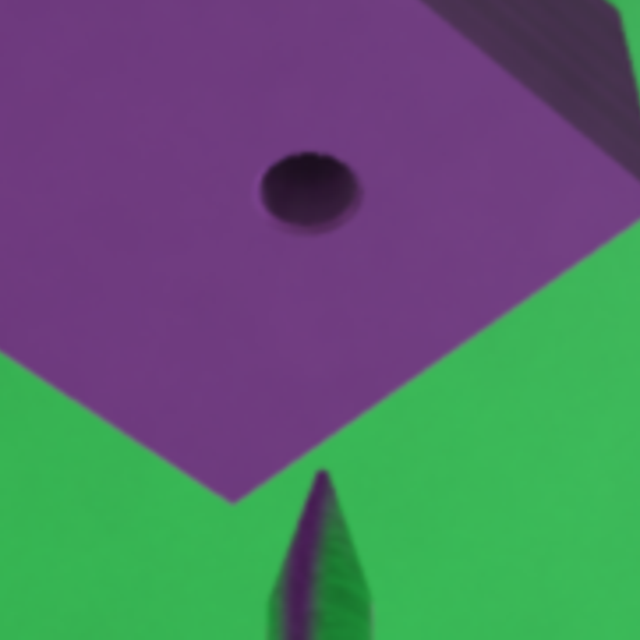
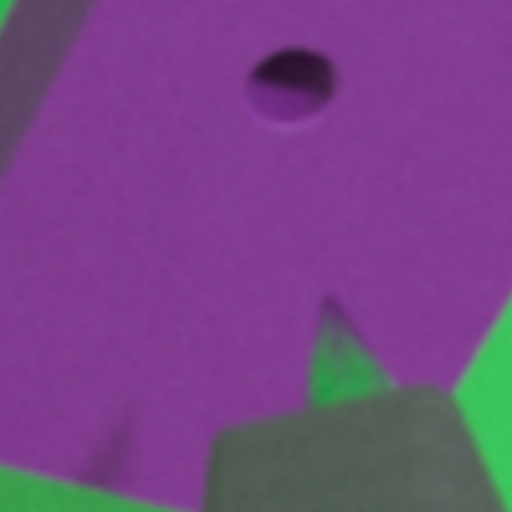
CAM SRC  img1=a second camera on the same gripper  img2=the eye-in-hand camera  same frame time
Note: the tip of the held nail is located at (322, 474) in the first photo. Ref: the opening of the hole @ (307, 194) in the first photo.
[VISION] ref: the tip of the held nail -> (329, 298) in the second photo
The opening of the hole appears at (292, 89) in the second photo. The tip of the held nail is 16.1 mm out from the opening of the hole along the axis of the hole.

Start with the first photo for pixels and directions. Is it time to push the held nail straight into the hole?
Not yet. Tilt the held nail's back end 3 degrees right, pivoting on its tip. Then slide it straight in.
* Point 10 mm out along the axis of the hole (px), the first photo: (313, 360)
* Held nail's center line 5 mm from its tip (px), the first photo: (321, 581)
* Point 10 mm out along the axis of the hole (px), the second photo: (316, 214)
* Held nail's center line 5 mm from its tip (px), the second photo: (345, 380)
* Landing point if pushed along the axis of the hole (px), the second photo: (288, 87)
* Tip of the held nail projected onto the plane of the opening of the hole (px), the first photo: (311, 191)
